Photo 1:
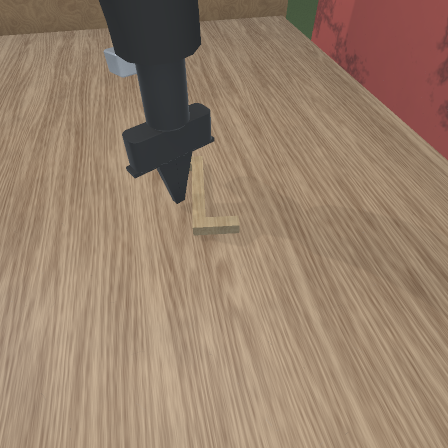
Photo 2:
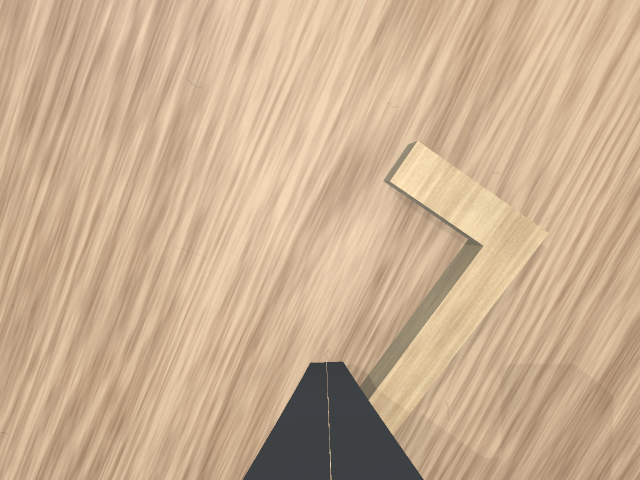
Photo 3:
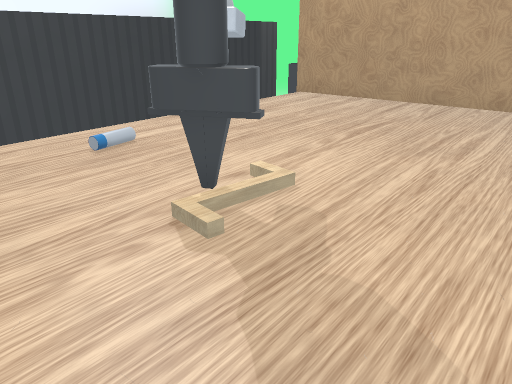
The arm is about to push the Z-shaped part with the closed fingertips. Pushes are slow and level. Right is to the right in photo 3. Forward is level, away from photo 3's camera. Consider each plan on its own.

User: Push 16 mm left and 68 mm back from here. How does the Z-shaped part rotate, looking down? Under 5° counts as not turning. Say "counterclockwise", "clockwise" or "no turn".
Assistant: counterclockwise

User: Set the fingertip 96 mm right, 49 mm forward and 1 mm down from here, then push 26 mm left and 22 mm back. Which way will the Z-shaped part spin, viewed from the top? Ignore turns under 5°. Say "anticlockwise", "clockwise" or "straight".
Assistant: straight

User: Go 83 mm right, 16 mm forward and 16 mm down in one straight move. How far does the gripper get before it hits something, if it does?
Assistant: About 18 mm

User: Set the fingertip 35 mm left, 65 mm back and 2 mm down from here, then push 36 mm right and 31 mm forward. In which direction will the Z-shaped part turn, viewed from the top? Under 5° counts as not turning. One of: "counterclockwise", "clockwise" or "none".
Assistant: none

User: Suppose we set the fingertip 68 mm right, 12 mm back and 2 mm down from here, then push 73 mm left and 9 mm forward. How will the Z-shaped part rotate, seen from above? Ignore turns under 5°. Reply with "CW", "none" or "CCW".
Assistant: CCW

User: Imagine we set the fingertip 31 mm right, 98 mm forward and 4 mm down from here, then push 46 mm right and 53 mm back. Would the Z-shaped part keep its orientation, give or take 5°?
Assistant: No

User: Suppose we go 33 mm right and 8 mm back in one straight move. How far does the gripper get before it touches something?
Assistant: About 12 mm

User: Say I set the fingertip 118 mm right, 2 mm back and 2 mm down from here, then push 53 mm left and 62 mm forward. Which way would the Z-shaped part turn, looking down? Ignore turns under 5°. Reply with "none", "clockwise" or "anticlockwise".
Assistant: anticlockwise

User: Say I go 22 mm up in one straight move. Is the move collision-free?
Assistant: Yes

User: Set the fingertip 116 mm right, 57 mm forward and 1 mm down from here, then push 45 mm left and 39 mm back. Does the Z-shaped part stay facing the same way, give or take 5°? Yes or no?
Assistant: Yes

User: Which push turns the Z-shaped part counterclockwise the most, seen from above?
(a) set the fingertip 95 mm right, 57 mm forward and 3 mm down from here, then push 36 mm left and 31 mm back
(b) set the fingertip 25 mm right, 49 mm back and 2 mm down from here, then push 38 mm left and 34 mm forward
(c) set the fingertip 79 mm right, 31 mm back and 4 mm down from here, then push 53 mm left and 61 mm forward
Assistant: (c)

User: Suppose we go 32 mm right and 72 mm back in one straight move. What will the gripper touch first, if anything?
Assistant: The Z-shaped part

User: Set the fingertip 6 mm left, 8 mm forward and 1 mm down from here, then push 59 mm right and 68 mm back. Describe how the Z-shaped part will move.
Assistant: It slides, and turns counterclockwise by about 40° (seen from above).

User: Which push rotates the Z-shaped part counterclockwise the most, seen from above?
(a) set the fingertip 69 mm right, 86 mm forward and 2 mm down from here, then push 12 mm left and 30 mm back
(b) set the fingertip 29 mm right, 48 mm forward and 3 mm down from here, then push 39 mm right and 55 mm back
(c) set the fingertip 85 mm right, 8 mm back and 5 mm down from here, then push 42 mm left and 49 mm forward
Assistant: (c)
